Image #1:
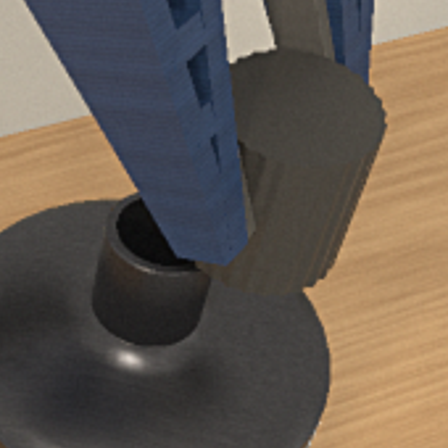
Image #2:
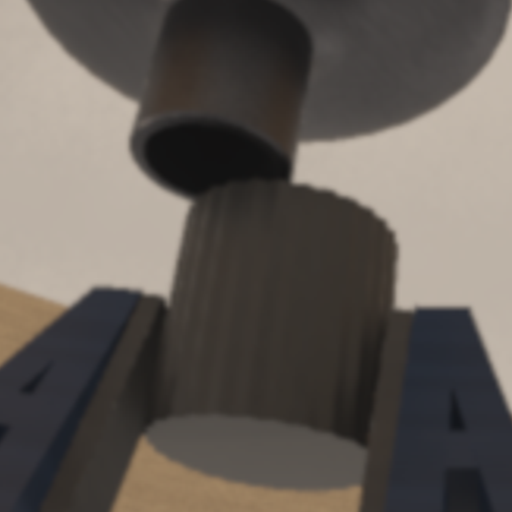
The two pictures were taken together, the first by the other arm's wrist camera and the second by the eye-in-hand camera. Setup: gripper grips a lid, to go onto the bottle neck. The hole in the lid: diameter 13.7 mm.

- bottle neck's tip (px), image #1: x=164, y=230
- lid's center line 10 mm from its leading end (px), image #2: x=276, y=349
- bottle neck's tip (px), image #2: x=210, y=165
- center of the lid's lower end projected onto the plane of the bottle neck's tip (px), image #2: x=293, y=226
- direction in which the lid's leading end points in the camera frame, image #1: [-0.05, 0.65, 0.76]
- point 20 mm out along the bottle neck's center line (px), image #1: x=198, y=93
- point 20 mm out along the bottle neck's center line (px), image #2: x=162, y=409
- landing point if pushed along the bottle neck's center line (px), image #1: x=254, y=242
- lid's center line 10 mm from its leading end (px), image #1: x=278, y=169
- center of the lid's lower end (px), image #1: x=257, y=235
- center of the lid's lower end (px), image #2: x=291, y=238
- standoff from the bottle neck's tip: 1.1 mm

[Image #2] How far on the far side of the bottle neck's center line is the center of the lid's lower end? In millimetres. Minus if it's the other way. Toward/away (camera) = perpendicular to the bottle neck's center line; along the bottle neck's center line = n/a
6.8

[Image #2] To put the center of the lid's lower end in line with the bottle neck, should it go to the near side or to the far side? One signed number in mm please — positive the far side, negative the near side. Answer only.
-6.8
